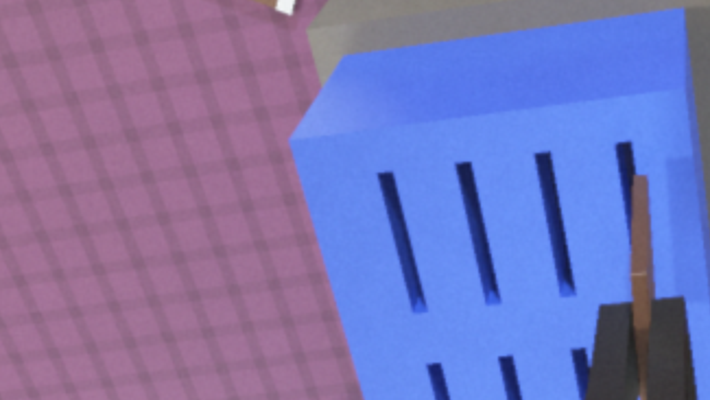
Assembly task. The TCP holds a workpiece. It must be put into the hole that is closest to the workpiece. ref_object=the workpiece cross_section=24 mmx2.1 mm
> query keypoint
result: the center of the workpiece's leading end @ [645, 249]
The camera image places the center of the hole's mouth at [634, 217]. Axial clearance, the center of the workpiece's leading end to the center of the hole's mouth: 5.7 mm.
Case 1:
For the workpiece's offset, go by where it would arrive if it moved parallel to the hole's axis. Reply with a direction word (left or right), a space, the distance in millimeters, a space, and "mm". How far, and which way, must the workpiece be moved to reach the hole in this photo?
left 2.0 mm

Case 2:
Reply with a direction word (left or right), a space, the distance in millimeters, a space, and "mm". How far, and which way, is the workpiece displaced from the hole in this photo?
right 2.0 mm
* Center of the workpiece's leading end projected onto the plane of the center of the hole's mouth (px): [646, 233]
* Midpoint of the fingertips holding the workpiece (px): [645, 318]
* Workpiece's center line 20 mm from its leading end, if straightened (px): [642, 316]
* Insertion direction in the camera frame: [0.07, -0.55, 0.83]

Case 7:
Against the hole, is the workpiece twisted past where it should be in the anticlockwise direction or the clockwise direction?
clockwise

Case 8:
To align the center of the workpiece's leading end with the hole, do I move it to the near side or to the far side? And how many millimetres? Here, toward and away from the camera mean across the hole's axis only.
2.5 mm to the near side

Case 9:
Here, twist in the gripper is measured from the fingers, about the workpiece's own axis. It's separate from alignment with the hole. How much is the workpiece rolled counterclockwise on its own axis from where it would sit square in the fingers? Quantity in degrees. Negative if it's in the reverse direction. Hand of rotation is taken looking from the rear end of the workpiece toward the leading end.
-3.9
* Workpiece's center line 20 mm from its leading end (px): [645, 313]
